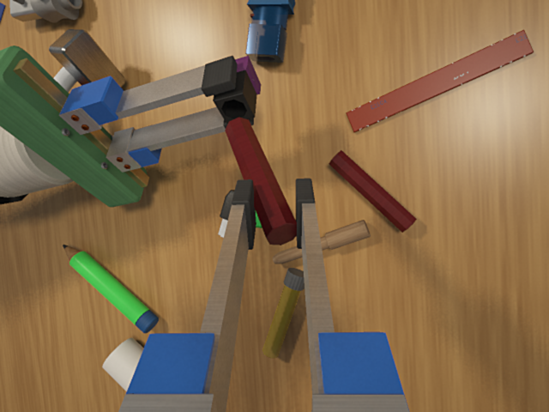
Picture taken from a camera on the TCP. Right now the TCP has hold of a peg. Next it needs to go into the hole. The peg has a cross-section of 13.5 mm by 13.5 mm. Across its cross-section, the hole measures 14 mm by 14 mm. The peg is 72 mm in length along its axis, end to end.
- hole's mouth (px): (234, 109)
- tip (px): (238, 128)
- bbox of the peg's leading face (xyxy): [225, 117, 251, 139]
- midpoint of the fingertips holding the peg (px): (275, 202)
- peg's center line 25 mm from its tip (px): (251, 159)
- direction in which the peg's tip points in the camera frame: [-0.31, -0.73, 0.61]
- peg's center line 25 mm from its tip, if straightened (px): (233, 165)
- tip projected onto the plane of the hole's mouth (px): (242, 98)
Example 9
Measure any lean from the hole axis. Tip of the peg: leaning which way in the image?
Left
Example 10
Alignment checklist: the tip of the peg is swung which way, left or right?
left
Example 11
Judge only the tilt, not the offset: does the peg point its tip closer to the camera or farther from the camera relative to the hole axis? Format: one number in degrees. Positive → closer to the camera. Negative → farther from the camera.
-11
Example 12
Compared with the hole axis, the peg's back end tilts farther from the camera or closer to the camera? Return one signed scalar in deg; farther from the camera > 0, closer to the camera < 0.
-11
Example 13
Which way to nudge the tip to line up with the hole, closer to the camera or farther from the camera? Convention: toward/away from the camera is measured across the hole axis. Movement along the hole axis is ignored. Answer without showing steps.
farther
